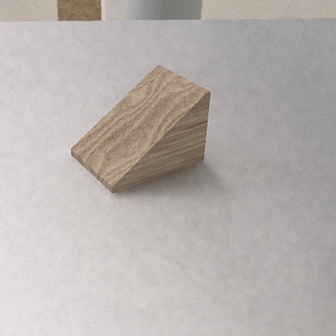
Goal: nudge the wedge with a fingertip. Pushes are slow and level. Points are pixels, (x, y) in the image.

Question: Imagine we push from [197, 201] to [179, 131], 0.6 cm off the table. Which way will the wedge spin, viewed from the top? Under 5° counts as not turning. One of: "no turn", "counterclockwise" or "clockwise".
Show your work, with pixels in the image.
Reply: In the image, it goes mostly up.
The center of mass is at [149, 131]. Projected to the push's height, it's at [149, 142].
The push's line passes right of the center of mass.
Pushing up, right of the center of mass, turns it counterclockwise.
Answer: counterclockwise
